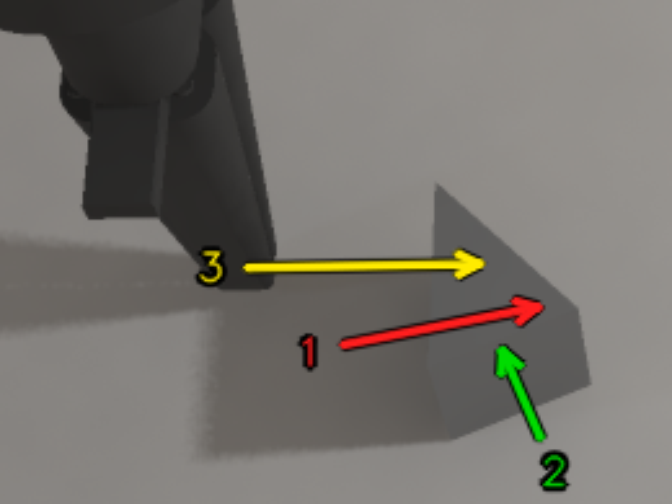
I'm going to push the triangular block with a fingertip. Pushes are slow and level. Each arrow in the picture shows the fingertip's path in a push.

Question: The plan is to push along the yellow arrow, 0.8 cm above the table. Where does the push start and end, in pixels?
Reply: From [247, 267] to [479, 263]

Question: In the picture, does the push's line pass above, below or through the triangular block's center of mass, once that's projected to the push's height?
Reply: Above it

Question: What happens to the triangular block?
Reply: It slides, and turns clockwise by about 35° (seen from above).
